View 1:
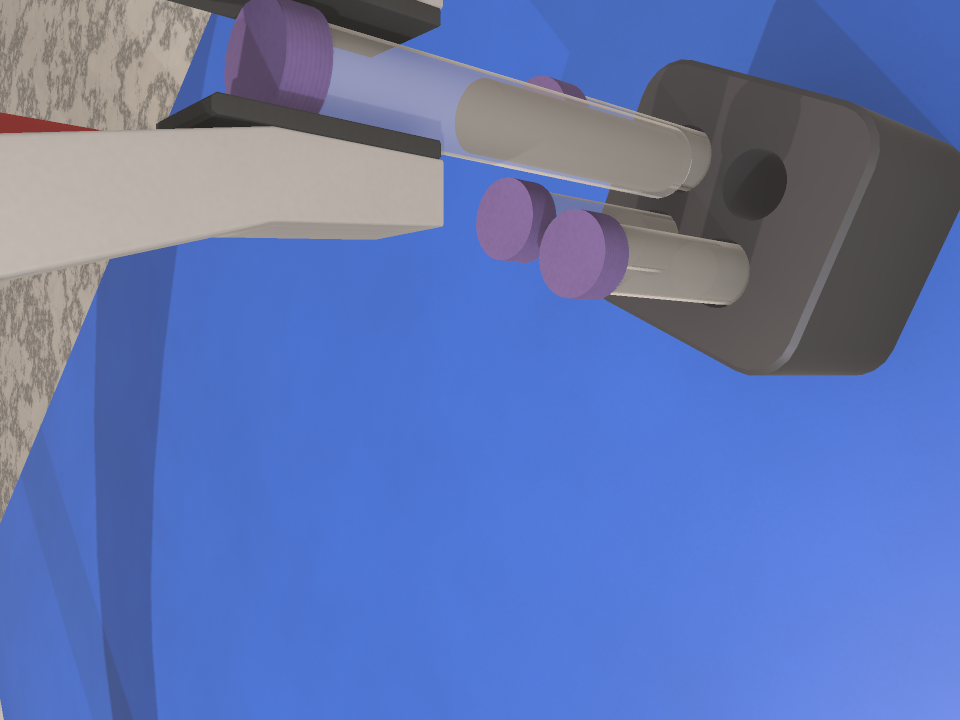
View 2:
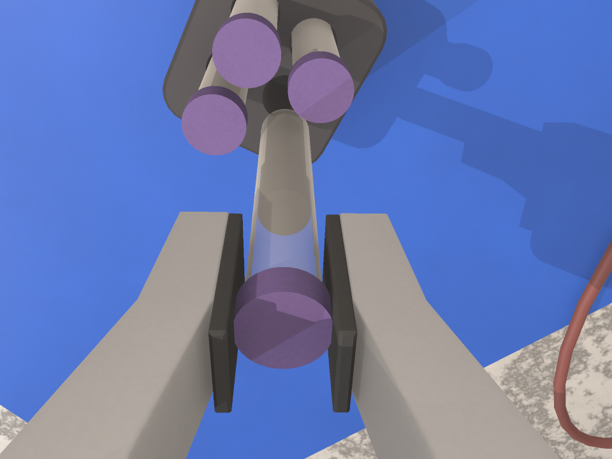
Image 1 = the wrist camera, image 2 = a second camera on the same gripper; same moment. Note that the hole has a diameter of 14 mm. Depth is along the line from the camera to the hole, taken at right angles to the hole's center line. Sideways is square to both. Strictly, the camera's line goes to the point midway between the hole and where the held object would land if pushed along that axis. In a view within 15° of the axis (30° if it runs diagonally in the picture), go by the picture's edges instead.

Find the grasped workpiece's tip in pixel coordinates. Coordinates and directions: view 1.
[664, 162]

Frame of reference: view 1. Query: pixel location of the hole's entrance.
[753, 184]

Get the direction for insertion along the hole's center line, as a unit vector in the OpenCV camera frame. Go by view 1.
[0.74, 0.01, 0.67]

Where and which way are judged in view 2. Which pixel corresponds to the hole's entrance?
[285, 98]

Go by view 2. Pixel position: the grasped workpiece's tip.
[285, 130]

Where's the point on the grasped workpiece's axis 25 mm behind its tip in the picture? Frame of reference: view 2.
[284, 172]

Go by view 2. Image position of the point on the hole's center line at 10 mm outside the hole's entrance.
[285, 109]

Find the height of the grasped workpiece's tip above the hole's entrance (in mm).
27.6

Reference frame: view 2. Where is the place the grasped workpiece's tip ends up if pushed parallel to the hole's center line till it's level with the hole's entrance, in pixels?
[285, 96]

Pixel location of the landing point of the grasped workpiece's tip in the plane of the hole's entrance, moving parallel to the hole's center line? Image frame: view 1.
[750, 185]

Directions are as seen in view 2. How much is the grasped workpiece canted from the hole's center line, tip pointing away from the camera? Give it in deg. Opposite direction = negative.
0.0

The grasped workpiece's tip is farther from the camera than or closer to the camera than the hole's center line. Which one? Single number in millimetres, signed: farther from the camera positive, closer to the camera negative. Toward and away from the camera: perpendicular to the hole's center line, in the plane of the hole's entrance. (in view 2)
-0.6
